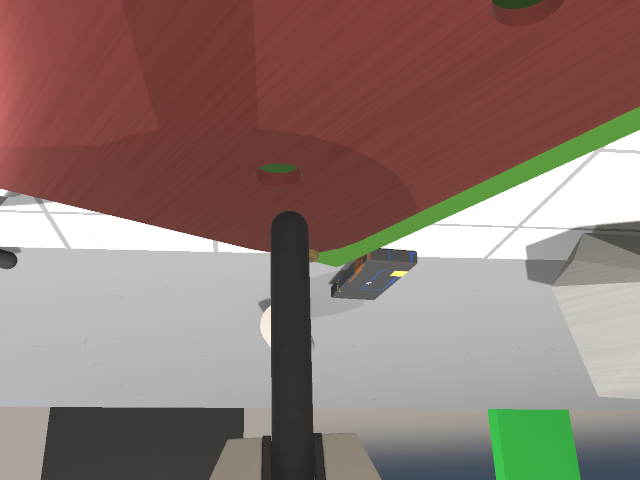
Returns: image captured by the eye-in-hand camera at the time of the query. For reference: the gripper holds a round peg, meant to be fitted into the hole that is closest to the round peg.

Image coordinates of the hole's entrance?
(278, 175)
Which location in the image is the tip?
(289, 211)
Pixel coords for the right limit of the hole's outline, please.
(302, 175)
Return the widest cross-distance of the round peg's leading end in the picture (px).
17
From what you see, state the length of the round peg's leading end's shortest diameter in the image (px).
5
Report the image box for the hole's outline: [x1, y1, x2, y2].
[254, 163, 302, 186]
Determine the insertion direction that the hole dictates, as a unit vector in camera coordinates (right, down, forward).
[-0.03, -0.92, 0.38]
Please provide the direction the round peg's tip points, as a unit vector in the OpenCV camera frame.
[-0.03, -0.96, 0.27]
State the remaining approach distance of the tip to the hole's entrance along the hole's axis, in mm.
6 mm
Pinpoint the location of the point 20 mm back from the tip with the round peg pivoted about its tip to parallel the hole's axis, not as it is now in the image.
(290, 316)
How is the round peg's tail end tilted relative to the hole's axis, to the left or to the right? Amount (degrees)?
0 degrees
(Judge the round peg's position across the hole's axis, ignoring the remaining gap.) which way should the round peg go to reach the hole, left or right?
left
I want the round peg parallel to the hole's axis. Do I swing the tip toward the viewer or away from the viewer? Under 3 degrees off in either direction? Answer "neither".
Away
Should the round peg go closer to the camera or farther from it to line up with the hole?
Closer
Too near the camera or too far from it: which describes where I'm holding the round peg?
Too far from it.
